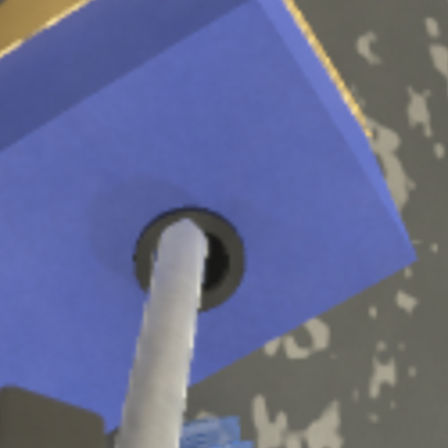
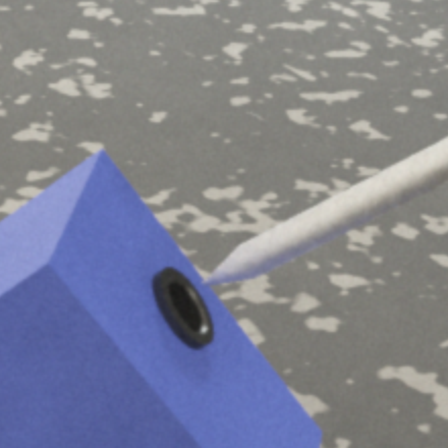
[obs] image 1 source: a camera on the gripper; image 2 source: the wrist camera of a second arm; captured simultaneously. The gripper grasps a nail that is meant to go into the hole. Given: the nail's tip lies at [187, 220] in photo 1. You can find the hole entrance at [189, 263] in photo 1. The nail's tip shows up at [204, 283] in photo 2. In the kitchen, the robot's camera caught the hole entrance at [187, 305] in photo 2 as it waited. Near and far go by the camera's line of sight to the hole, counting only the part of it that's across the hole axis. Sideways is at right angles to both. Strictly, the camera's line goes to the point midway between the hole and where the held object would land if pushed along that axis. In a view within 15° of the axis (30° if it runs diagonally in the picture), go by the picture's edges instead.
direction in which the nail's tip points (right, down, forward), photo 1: [0.10, -0.49, 0.86]

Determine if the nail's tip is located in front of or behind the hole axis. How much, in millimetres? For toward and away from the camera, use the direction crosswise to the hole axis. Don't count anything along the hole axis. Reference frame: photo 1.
in front, 7 mm

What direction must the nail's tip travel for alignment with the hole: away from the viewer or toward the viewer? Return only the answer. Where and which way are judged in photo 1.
away
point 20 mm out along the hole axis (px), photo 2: [320, 221]
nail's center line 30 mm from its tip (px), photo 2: [428, 169]

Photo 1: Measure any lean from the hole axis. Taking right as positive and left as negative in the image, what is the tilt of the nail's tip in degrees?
5°
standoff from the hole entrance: 6 mm

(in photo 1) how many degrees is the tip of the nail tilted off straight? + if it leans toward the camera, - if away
-3°

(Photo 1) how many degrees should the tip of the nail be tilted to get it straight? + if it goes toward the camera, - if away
+3°
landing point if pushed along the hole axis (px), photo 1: [184, 195]
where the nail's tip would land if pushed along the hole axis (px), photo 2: [163, 309]
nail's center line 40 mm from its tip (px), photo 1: [151, 420]

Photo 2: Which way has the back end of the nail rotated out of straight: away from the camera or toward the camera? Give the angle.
Toward the camera, 4°

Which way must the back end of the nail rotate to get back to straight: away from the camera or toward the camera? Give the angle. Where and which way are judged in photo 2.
Away from the camera, 4°
